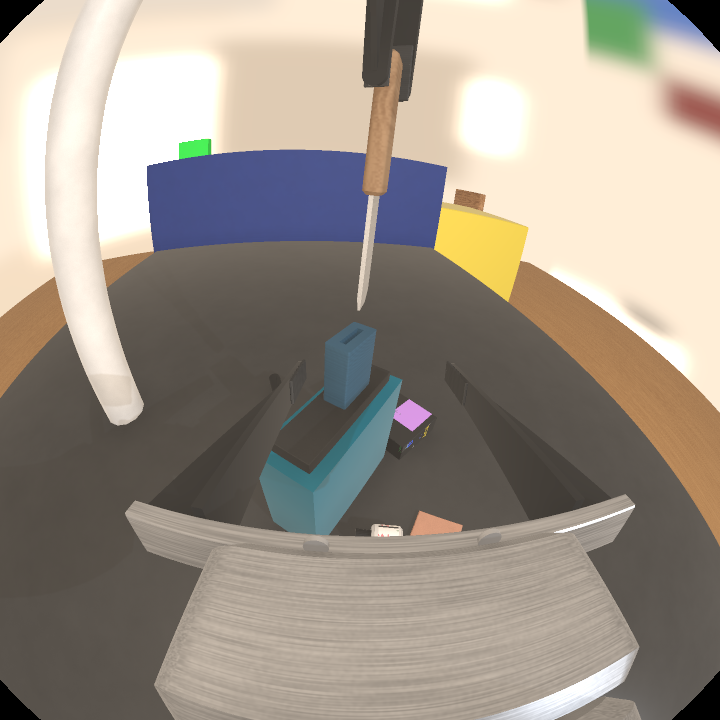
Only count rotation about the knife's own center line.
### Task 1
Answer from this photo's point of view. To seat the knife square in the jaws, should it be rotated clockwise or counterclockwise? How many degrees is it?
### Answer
Clockwise, 17 degrees

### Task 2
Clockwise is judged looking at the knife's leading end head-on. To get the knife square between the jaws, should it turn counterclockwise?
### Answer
Yes
